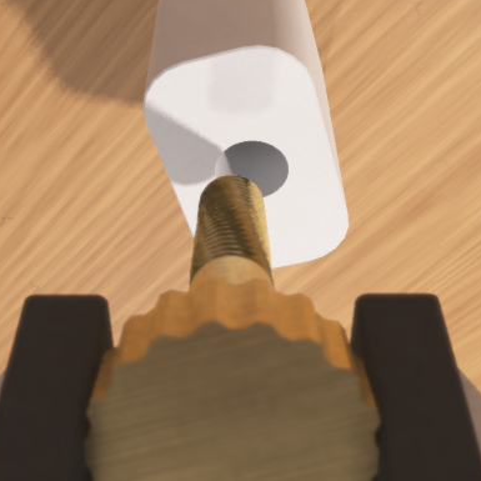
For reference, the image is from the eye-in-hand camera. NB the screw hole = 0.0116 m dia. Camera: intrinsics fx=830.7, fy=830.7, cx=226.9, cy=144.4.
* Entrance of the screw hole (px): (251, 170)
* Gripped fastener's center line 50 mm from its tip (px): (232, 389)
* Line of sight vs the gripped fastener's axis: 19°
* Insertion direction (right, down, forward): [0.00, -0.59, 0.81]
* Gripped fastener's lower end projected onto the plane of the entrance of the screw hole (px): (231, 171)

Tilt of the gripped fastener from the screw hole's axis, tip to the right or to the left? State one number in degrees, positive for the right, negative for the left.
0

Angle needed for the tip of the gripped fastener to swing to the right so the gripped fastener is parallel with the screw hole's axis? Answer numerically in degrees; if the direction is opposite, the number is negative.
0

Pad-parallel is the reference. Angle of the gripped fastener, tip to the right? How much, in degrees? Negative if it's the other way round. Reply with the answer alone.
0

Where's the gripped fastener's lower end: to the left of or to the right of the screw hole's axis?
Left

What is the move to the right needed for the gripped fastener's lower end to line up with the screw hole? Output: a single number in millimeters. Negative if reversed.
+3

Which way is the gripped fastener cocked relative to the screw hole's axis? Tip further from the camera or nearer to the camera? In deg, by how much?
Further, 21°

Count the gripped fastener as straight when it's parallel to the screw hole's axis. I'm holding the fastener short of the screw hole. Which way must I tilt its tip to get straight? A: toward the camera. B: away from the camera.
A
